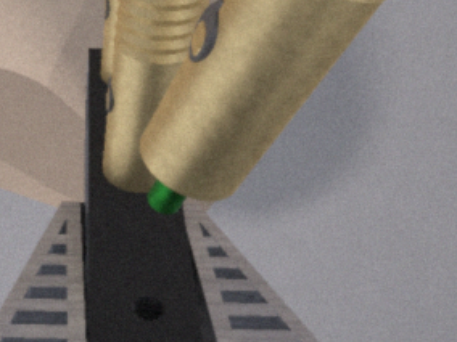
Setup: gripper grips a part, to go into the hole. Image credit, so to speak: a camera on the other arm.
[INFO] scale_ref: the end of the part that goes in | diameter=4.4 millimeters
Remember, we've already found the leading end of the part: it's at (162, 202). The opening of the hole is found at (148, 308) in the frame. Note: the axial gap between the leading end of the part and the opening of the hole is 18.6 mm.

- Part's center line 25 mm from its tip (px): (275, 30)
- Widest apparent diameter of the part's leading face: 34 px
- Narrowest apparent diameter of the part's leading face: 22 px
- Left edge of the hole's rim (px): (133, 304)
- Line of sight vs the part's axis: 51 degrees
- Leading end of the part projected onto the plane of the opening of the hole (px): (144, 293)
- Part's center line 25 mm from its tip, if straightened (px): (199, 11)

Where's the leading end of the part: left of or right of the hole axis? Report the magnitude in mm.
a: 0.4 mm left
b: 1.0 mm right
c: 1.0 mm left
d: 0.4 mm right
c

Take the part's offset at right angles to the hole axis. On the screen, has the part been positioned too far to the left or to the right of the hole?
It has been positioned too far to the left.

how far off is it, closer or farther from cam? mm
farther, 2.5 mm

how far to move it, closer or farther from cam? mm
closer, 2.5 mm
